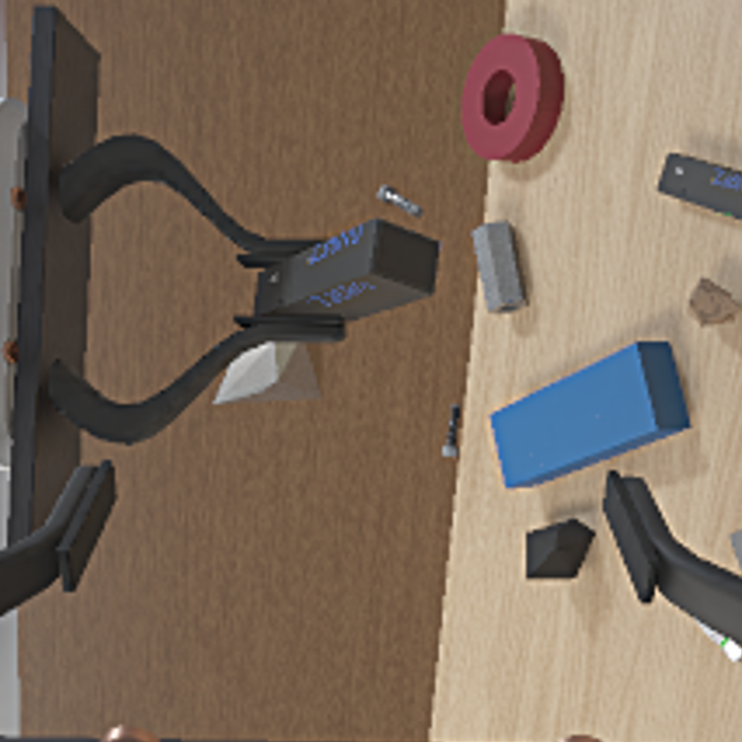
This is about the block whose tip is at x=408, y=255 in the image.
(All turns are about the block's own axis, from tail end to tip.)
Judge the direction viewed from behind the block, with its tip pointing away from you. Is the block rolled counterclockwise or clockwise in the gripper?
counterclockwise

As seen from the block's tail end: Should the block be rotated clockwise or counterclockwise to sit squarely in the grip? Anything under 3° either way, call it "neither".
clockwise
